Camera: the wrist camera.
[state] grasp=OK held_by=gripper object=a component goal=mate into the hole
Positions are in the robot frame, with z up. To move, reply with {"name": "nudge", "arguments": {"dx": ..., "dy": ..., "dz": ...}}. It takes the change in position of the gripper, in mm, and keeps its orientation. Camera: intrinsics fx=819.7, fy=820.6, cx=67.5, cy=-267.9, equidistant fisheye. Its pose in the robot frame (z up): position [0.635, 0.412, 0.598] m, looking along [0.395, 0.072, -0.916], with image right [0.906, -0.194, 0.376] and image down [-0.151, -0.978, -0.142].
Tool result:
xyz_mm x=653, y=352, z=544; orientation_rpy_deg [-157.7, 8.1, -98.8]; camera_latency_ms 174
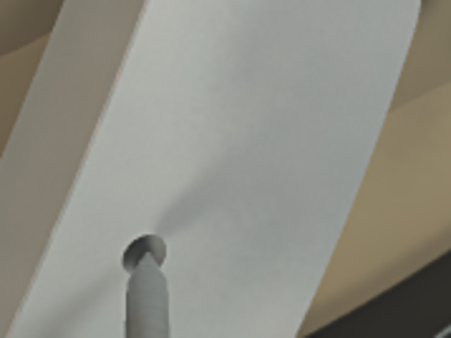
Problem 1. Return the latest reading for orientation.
[-157.7, 8.1, -98.8]
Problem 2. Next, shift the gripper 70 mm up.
{"name": "nudge", "arguments": {"dx": 0, "dy": 0, "dz": 70}}
